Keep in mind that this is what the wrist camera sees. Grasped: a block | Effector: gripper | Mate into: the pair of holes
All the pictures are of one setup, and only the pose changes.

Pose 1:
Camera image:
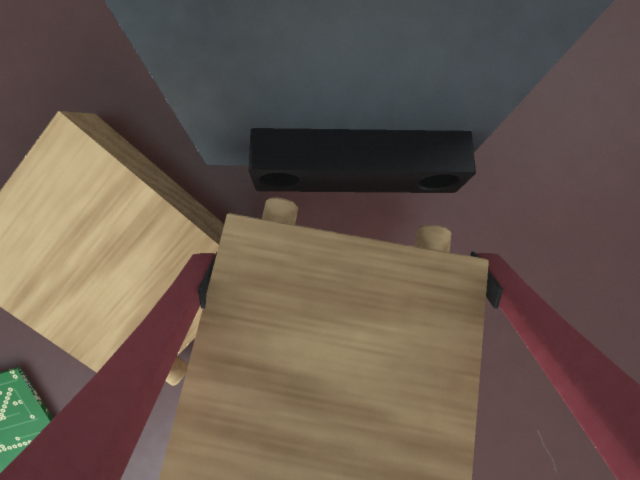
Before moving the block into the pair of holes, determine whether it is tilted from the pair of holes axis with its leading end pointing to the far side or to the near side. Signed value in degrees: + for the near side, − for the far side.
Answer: -1

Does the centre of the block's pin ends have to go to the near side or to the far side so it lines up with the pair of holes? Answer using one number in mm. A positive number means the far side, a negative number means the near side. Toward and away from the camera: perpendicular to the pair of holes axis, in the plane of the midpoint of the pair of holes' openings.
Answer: -5.2

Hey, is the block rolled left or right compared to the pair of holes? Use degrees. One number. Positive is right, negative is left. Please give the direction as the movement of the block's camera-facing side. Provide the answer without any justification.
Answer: -1

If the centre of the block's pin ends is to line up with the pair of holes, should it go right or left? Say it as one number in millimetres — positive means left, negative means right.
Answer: -0.8

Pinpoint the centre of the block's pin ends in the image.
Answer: (357, 216)

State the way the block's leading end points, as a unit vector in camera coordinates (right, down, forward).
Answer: [0.18, -0.95, 0.24]

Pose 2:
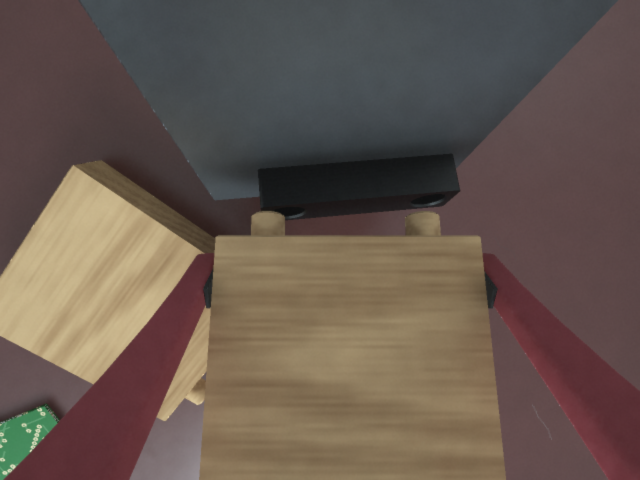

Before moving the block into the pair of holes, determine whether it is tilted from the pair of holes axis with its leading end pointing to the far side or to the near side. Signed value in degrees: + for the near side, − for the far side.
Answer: -1

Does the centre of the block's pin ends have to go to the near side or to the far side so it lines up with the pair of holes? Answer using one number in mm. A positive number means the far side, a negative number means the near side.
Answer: 6.9

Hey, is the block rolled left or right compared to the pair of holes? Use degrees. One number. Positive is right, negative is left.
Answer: -3

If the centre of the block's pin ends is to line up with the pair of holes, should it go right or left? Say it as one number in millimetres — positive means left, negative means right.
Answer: -3.8

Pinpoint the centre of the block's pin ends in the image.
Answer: (345, 215)

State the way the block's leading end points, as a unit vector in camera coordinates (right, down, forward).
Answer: [0.00, -0.97, 0.24]

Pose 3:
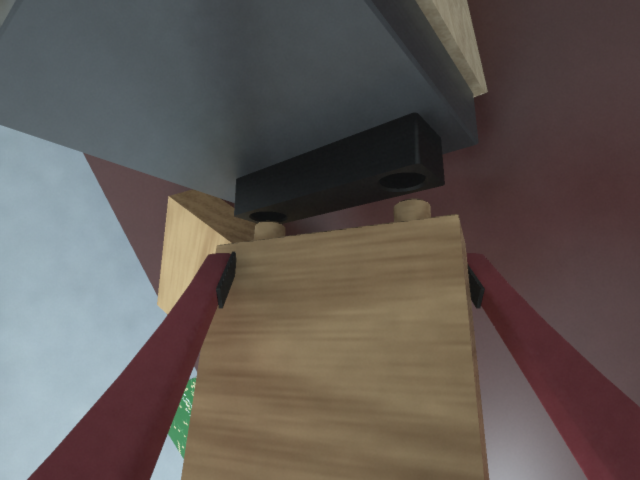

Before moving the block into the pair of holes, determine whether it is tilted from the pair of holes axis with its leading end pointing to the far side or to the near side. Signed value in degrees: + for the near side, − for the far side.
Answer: -7

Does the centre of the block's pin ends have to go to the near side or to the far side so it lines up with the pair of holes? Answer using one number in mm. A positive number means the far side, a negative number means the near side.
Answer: -8.4

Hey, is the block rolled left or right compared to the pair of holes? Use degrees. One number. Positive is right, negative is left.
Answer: 14

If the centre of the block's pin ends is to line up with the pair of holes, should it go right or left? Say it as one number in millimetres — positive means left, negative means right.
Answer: 2.1

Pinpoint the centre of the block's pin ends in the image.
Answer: (335, 216)

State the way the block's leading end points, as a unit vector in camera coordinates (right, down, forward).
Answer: [0.04, -0.93, 0.36]

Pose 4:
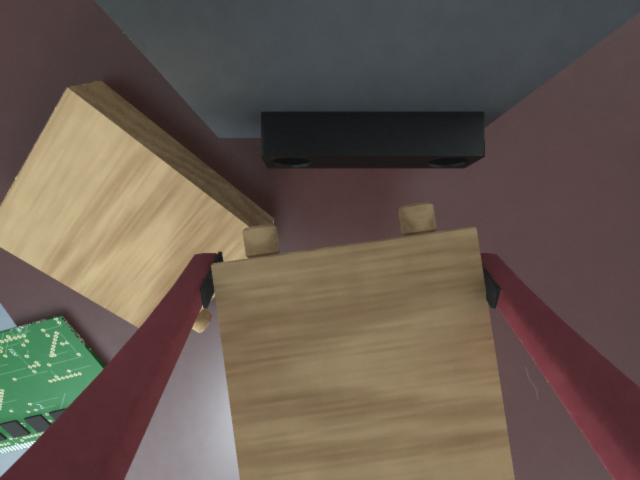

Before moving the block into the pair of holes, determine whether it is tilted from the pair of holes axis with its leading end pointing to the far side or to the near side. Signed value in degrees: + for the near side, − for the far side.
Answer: 1

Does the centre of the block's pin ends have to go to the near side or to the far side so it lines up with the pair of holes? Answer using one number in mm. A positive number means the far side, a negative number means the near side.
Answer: 1.0

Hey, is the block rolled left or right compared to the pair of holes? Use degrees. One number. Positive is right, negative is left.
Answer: 0

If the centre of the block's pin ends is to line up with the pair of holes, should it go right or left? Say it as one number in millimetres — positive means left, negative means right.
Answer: -7.9

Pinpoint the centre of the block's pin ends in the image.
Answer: (337, 215)

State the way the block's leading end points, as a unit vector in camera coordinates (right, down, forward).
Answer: [-0.14, -0.99, 0.02]

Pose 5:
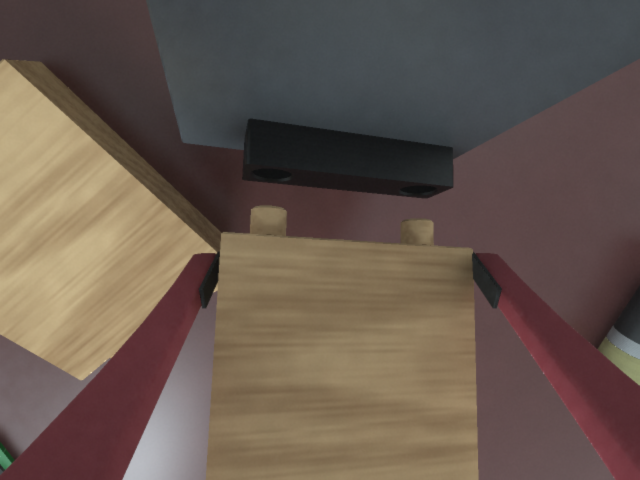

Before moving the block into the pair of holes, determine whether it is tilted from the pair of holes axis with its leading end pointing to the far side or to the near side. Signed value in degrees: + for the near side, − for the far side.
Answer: 0

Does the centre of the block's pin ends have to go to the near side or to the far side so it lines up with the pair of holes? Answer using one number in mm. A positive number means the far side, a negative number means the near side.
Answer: -0.1

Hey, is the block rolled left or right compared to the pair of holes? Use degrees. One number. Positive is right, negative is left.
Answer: 0

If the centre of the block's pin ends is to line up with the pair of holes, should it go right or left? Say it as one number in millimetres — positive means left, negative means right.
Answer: -0.3

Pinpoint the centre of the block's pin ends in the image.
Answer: (346, 215)

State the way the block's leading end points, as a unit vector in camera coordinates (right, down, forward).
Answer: [0.03, -0.99, 0.13]

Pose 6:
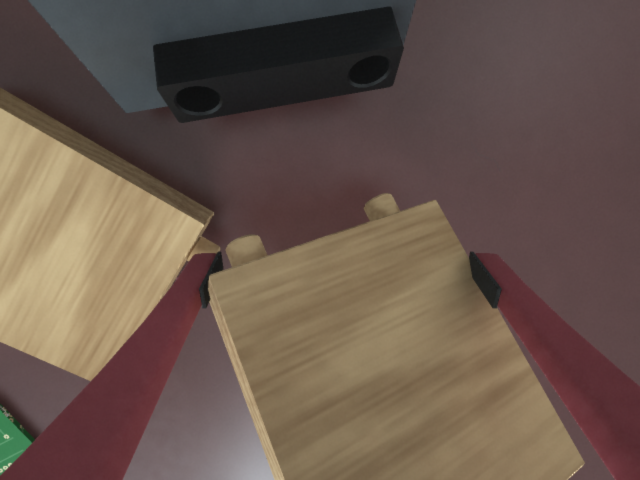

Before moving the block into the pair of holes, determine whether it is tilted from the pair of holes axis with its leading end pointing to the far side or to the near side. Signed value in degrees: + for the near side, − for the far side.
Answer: 0

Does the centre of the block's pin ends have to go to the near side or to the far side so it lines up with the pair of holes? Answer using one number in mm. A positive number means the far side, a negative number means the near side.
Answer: -17.8

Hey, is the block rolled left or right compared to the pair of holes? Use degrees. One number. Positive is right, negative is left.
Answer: 18

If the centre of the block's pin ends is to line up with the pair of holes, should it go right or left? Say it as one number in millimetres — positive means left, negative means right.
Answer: 0.7

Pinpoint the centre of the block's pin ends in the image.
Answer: (314, 219)

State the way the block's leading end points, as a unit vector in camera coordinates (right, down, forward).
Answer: [-0.41, -0.88, 0.24]

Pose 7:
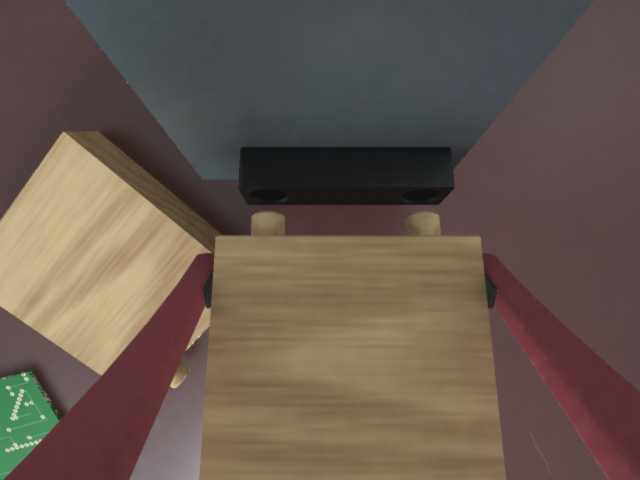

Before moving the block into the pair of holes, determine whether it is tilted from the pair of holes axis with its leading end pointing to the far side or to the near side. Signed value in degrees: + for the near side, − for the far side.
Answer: 0

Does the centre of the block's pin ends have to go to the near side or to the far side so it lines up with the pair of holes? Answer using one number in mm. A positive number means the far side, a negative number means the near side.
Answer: 0.0

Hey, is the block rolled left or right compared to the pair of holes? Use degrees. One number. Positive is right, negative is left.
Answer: 0

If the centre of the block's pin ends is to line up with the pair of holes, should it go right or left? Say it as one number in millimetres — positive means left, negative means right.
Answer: 0.0

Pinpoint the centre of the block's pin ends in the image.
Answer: (345, 215)

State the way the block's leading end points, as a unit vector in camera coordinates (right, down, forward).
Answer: [0.00, -0.97, 0.24]

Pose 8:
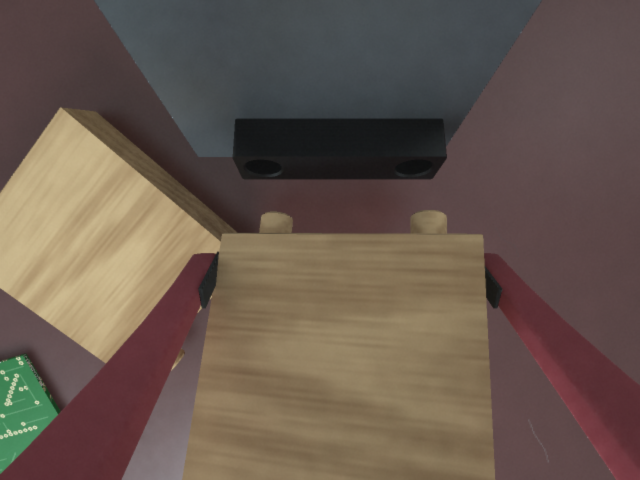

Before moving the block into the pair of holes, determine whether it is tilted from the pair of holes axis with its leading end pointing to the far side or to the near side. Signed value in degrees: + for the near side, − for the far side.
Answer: -2

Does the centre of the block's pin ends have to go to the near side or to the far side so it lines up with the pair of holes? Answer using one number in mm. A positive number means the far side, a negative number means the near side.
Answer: -2.0

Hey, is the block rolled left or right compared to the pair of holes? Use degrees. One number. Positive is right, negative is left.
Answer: -13

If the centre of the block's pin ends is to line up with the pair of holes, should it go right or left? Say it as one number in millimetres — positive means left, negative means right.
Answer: 2.5

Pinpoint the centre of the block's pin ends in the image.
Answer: (349, 215)

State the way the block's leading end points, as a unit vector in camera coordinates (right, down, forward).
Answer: [0.08, -0.95, 0.29]
